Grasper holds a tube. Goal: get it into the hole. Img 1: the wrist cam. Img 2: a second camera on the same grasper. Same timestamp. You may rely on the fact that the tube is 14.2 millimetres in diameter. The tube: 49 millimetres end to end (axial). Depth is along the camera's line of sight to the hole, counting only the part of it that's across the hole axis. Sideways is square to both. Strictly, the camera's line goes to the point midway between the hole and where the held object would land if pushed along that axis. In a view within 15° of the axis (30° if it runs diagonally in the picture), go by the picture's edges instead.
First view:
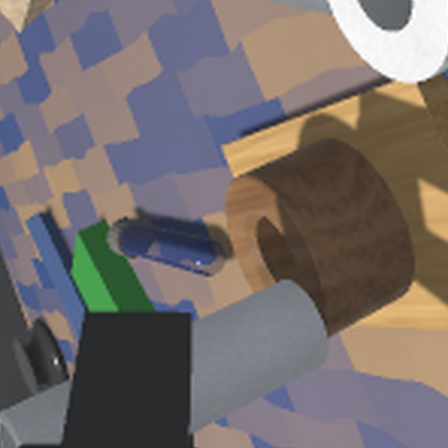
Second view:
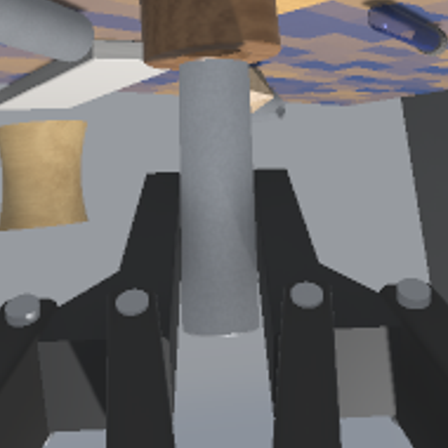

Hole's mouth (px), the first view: (272, 260)
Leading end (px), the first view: (301, 322)
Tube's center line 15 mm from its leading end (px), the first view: (222, 361)
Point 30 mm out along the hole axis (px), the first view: (118, 336)
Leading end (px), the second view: (213, 65)
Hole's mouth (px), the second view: (212, 57)
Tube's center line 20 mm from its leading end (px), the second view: (216, 167)
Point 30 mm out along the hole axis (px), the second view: (225, 196)
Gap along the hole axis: 4.2 mm
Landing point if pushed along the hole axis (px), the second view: (212, 45)
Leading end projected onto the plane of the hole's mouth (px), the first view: (321, 311)
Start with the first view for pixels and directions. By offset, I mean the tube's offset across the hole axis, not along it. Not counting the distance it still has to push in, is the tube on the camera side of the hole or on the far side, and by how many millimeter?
On the camera side, 8.8 mm.
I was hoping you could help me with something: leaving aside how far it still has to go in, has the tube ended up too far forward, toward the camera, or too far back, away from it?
forward
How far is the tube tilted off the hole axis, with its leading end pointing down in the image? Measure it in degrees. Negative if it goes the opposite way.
1.7
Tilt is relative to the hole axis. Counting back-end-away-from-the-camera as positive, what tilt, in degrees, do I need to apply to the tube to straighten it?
3.0 degrees
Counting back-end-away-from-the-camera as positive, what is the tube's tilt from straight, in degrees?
-3.0 degrees
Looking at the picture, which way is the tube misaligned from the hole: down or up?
Down
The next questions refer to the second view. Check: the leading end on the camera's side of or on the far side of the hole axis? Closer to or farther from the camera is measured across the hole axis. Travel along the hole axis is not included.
Camera's side
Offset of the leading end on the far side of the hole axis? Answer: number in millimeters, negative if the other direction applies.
-14.0
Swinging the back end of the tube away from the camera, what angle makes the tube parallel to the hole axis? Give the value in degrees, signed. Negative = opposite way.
0.6
